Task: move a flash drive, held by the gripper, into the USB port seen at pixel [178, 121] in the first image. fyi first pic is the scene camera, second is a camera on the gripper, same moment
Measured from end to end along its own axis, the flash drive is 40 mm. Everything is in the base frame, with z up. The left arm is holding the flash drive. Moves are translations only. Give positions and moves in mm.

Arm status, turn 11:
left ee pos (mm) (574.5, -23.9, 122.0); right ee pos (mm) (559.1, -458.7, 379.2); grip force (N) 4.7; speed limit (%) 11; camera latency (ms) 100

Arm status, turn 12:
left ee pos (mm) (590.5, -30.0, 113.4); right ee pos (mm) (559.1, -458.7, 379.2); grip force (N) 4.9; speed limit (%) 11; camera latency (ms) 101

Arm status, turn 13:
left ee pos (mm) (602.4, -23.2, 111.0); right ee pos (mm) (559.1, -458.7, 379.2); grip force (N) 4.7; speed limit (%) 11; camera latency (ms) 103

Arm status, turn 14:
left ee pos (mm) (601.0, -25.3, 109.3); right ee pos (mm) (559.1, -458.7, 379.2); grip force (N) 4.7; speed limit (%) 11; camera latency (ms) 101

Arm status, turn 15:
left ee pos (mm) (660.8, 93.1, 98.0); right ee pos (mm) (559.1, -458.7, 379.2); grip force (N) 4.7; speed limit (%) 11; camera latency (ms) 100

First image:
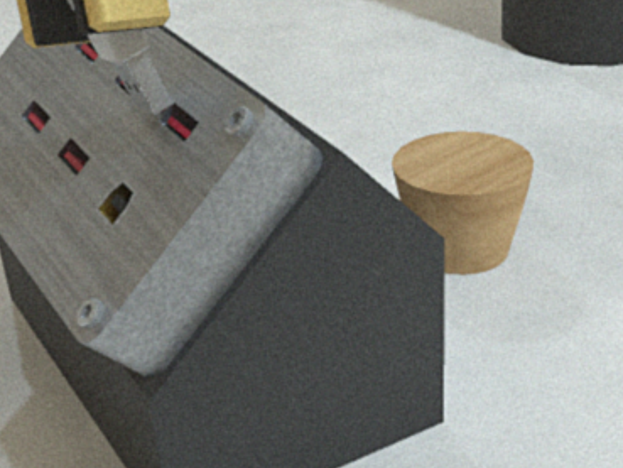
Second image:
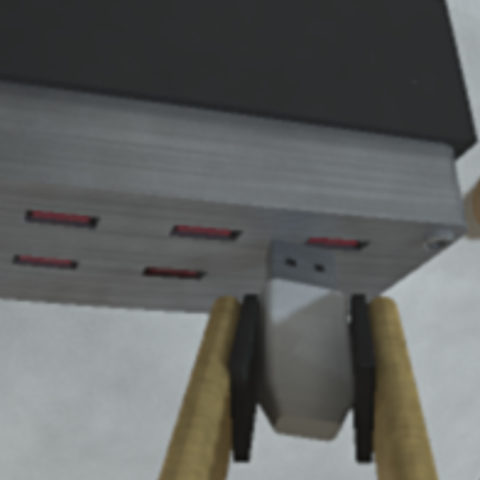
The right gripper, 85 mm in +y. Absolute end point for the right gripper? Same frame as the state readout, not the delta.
(559.1, -373.7, 379.2)
